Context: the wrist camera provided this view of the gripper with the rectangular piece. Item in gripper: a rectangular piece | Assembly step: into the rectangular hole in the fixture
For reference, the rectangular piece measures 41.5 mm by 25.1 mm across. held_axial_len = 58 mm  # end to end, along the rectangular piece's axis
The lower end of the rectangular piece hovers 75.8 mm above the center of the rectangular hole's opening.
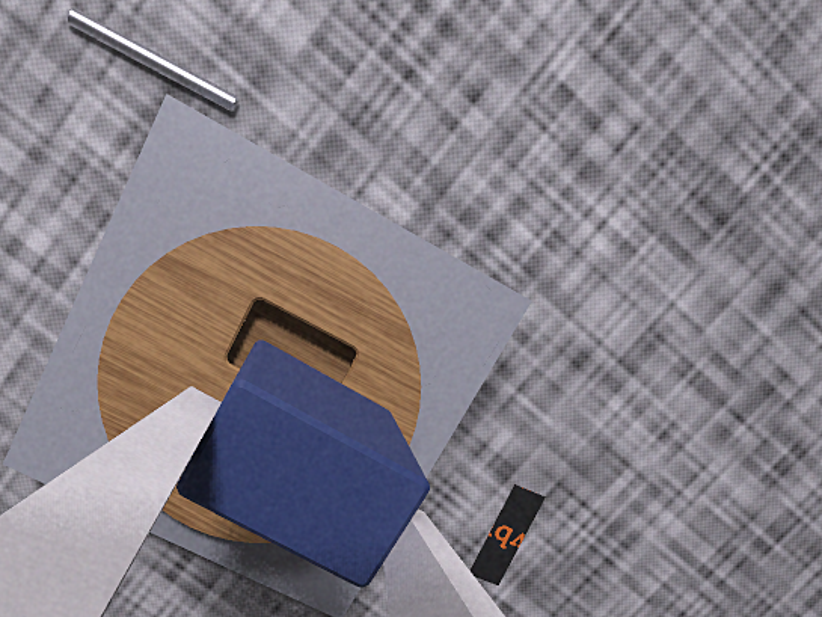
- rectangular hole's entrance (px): [291, 356]
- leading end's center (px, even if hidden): [304, 415]
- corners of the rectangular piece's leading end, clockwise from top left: [260, 342], [388, 414], [345, 484], [219, 416]
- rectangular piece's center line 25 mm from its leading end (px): [303, 440]
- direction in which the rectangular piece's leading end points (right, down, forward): [-0.01, -0.24, 0.97]
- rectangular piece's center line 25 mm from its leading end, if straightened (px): [306, 441]
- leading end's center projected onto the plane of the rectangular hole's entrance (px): [300, 367]
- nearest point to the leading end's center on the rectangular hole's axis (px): [292, 400]
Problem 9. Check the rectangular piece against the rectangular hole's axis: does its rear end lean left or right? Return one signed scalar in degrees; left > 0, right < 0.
+1
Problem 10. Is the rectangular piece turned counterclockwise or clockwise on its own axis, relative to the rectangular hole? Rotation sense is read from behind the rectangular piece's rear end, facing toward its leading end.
clockwise
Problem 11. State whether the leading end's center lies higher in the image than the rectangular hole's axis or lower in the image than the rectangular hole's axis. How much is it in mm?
4 mm lower
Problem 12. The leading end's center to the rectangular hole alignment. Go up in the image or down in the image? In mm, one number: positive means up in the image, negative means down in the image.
+4
